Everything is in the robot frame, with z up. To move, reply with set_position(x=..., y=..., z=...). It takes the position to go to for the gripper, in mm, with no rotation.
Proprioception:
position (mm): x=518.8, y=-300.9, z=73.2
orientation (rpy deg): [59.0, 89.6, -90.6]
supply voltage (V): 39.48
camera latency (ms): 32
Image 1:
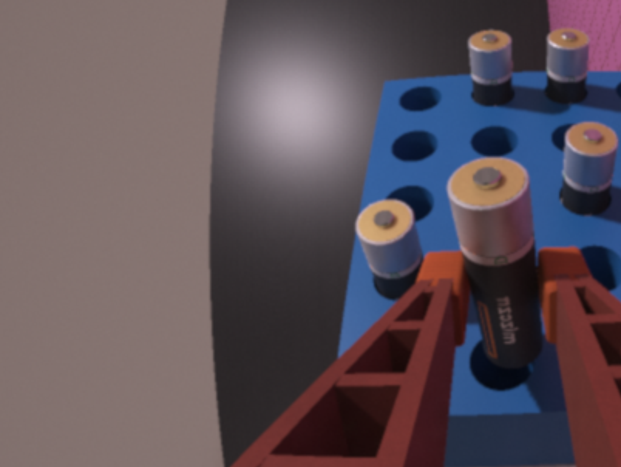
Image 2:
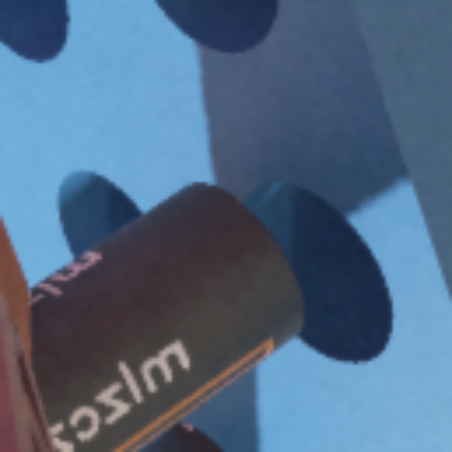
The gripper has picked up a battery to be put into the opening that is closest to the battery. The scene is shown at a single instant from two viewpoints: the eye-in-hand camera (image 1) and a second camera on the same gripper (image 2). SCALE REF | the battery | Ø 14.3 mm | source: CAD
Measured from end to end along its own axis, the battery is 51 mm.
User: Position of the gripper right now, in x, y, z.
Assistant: x=518.8, y=-300.9, z=73.2
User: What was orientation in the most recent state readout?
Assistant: [59.0, 89.6, -90.6]
